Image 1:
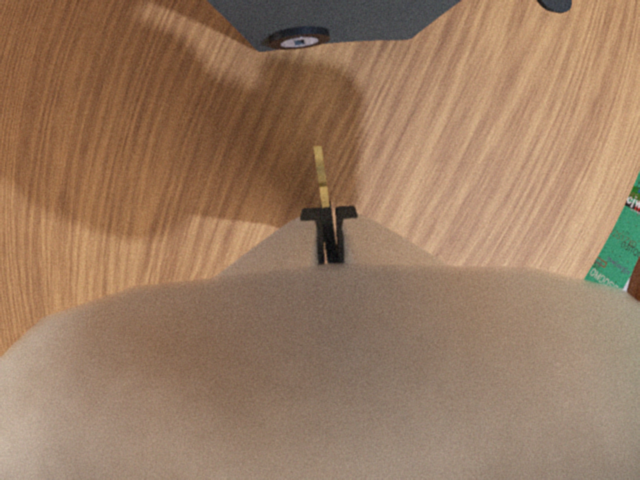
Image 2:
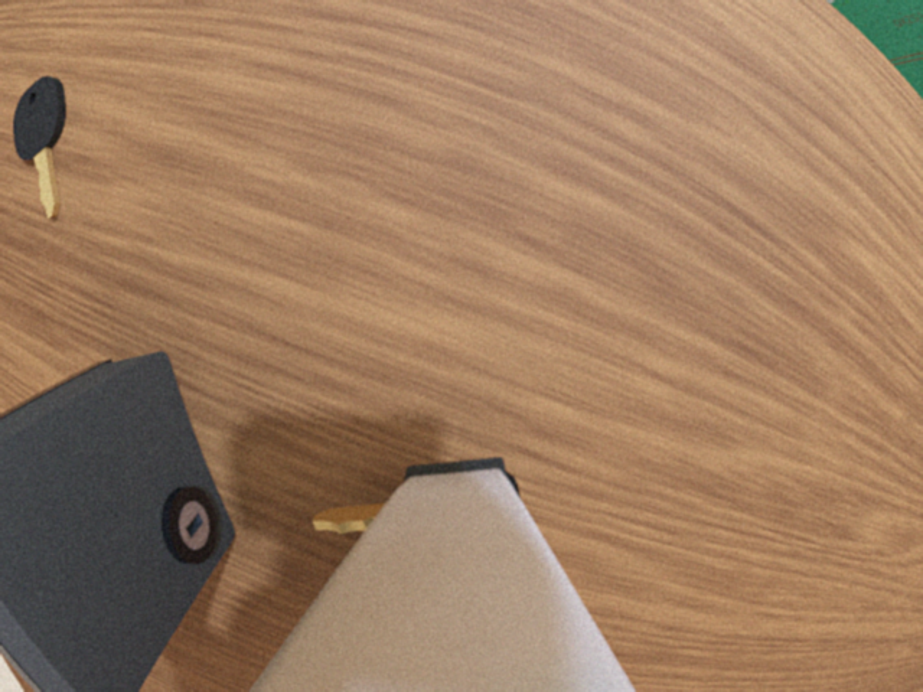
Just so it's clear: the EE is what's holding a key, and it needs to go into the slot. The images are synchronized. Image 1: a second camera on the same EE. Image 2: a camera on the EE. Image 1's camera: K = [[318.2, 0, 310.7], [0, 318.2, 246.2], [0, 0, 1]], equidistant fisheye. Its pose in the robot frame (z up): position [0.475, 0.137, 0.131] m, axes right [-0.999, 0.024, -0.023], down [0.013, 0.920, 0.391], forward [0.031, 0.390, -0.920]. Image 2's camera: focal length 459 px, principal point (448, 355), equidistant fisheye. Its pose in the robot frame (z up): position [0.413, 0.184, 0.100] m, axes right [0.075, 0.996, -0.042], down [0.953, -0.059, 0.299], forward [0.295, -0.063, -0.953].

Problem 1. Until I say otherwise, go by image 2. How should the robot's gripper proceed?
Shift the key 3 mm further from the camera. Then push it straight in.
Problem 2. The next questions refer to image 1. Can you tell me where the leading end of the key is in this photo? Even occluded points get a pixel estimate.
(317, 146)
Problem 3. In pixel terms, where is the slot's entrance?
(299, 42)
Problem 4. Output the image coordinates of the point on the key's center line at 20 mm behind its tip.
(325, 201)
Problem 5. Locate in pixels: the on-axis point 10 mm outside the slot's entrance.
(302, 69)
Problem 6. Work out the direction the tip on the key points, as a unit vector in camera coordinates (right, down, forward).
[-0.14, -0.91, -0.39]
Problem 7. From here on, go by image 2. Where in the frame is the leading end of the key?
(315, 522)
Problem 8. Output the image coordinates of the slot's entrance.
(194, 525)
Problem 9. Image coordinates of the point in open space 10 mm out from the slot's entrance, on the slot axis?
(224, 525)
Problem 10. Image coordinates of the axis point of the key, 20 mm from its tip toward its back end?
(400, 515)
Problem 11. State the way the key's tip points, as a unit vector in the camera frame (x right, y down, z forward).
[-0.98, 0.17, 0.10]
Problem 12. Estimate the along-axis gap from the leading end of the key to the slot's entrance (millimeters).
37 mm
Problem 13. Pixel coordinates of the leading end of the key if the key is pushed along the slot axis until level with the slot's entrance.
(188, 524)
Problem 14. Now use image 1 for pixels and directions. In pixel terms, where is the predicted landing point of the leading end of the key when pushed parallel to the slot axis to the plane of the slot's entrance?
(304, 40)
